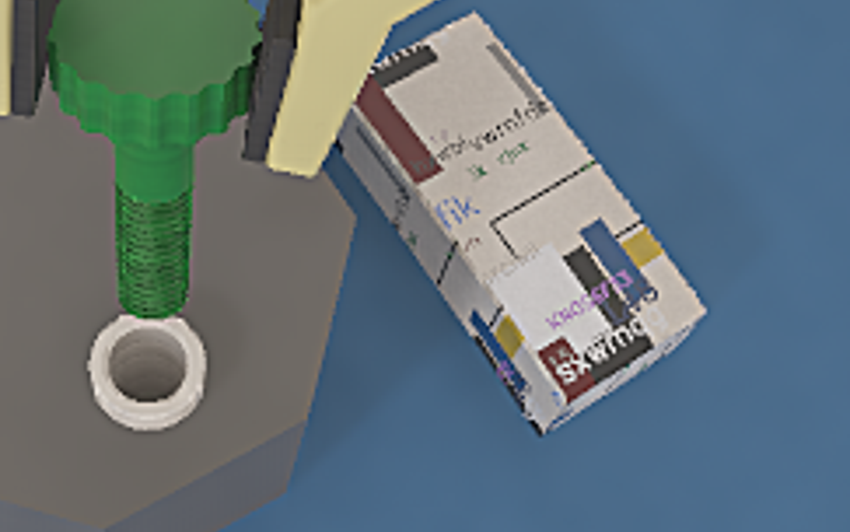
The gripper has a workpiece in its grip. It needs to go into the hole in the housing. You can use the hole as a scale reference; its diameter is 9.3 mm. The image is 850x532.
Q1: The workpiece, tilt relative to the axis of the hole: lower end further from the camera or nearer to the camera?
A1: nearer
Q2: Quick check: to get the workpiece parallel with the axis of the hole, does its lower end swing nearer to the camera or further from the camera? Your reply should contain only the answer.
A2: further
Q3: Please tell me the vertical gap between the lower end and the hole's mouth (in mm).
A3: 8.8 mm
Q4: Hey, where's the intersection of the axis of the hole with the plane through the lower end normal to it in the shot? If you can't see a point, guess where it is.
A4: (145, 334)
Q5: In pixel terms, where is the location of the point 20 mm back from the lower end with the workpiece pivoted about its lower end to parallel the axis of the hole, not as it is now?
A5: (147, 211)
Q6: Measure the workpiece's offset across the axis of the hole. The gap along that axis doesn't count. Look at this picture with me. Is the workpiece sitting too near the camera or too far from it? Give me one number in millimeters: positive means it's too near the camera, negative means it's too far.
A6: -4.7 mm
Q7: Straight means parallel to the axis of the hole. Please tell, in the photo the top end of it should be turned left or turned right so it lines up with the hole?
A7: left
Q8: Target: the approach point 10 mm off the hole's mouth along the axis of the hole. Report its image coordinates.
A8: (145, 330)
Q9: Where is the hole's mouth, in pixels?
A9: (147, 362)
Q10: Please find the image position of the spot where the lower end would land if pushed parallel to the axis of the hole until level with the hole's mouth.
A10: (154, 324)
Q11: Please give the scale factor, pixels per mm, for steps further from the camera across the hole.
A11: 8.2
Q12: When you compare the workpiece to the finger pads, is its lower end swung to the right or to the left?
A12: right
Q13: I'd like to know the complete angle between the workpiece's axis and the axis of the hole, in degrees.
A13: 14°
